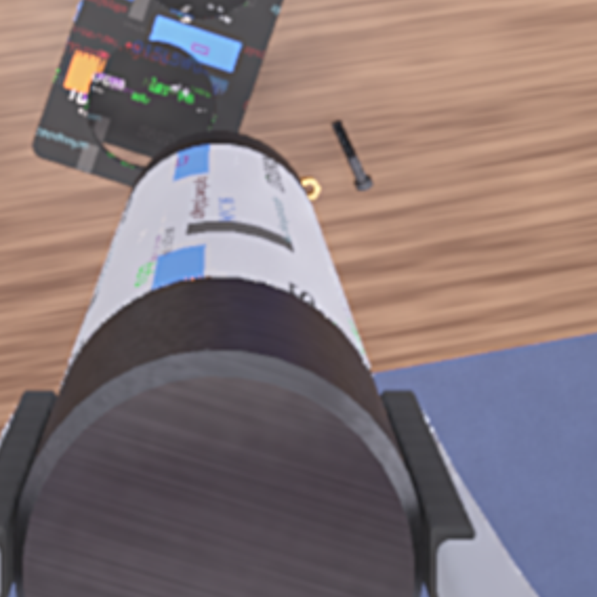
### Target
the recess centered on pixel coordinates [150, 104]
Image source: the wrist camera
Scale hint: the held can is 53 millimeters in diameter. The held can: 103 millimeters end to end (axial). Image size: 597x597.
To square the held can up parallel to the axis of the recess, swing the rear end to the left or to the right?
right

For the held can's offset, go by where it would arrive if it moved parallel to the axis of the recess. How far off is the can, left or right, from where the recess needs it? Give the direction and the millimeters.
23 mm right

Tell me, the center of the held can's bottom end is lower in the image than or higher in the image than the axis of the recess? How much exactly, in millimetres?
12 mm lower

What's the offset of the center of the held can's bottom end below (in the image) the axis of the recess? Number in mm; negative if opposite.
12

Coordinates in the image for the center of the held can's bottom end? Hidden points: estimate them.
(218, 220)

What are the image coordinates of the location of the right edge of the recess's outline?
(215, 103)

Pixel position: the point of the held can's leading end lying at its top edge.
(218, 135)

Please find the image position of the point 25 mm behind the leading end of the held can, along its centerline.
(218, 263)

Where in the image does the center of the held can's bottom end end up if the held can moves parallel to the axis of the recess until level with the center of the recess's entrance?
(205, 132)

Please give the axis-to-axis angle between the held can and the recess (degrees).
3.6
